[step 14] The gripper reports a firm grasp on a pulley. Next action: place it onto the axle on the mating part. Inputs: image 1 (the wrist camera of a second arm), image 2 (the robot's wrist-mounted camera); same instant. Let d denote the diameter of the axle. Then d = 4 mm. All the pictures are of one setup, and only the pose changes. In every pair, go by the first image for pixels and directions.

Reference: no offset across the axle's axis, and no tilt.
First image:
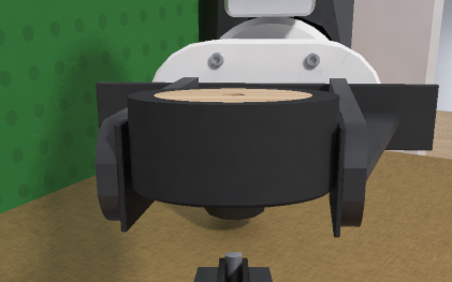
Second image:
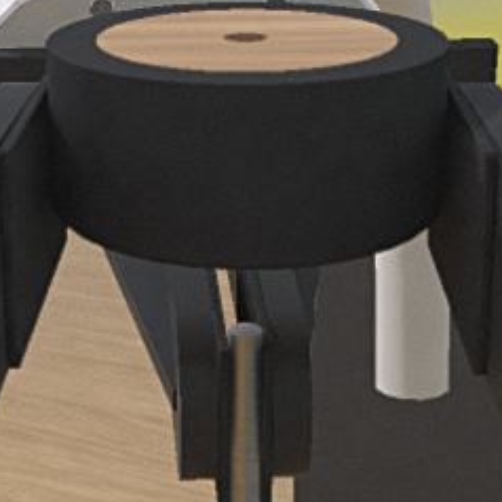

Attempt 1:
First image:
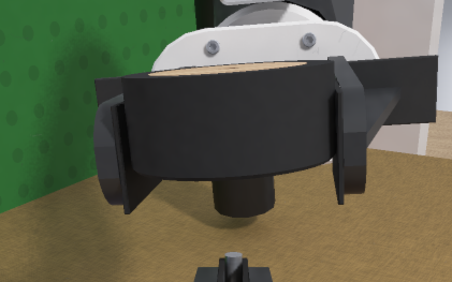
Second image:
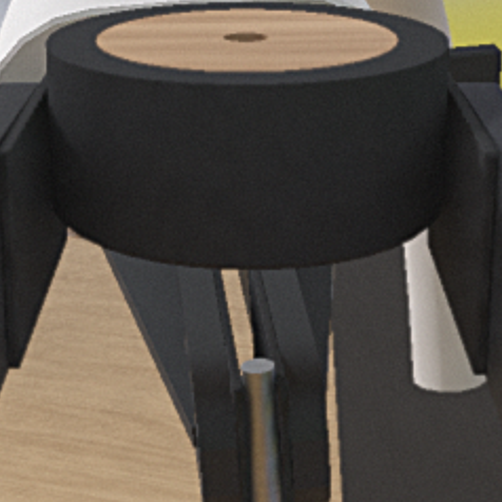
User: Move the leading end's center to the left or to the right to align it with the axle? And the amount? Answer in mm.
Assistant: 0.1 mm left
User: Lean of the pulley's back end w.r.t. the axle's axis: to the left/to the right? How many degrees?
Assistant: 4° left
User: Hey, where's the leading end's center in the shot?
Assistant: [233, 161]
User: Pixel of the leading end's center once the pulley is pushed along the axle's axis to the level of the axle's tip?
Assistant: [234, 253]
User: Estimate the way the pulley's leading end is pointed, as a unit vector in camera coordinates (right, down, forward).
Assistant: [0.07, 0.93, 0.37]

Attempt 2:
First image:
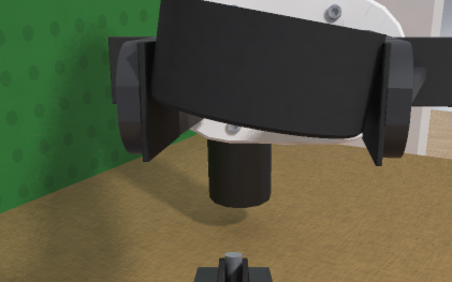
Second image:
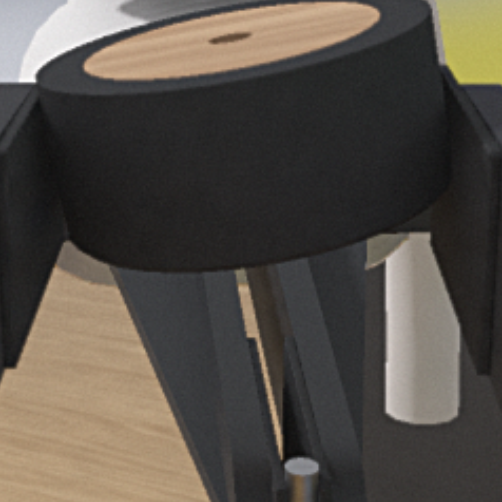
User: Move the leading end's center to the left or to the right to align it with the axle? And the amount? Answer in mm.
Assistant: 4.8 mm left
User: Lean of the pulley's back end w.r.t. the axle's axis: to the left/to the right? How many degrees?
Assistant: 10° right
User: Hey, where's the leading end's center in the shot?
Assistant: [256, 113]
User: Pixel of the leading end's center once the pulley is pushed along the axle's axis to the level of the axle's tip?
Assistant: [254, 260]
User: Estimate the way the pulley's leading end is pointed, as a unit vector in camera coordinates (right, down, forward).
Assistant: [-0.17, 0.90, 0.39]
